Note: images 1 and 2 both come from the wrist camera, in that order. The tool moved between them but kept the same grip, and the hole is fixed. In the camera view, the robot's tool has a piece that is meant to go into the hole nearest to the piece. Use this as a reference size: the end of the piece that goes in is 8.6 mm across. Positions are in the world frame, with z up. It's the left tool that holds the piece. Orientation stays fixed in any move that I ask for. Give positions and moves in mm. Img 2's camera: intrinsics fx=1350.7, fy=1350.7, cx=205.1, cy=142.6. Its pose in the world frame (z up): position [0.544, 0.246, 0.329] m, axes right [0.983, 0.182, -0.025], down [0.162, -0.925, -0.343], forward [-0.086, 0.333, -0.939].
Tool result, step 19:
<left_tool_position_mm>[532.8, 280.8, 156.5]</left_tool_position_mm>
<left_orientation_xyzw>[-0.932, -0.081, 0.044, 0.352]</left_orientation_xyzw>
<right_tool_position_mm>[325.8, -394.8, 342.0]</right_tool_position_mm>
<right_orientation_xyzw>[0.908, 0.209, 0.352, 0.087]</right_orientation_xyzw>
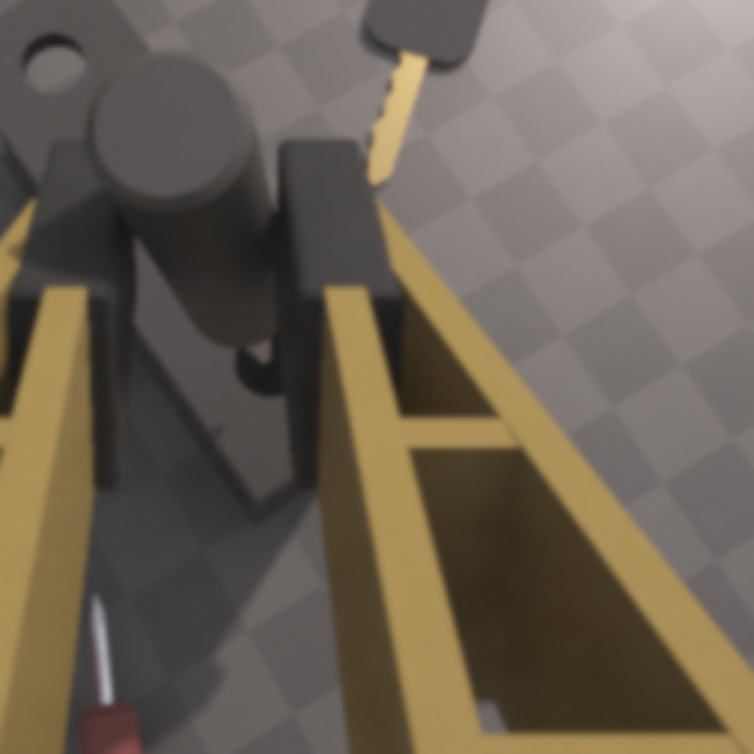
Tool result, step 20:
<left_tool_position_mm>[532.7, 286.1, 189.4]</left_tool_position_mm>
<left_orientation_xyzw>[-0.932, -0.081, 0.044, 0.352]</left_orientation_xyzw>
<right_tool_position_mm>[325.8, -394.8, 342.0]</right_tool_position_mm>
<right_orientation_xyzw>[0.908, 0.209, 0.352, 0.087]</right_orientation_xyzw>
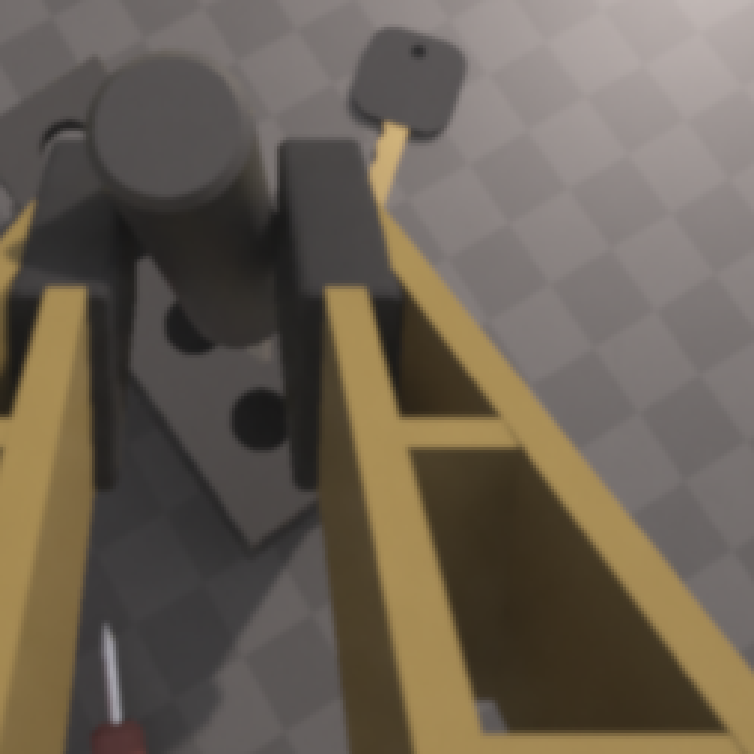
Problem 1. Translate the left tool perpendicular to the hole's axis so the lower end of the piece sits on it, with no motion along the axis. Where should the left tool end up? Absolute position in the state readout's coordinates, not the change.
[533.6, 282.3, 189.4]

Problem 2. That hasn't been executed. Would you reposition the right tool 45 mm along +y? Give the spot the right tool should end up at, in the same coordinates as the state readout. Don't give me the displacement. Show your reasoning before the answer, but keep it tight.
Now at [325.8, -394.8, 342.0]
Move by [0.0, 45.0, 0.0]
x: 325.8 + 0.0 = 325.8
y: -394.8 + 45.0 = -349.8
z: 342.0 + 0.0 = 342.0
Answer: [325.8, -349.8, 342.0]

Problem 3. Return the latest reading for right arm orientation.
[0.908, 0.209, 0.352, 0.087]
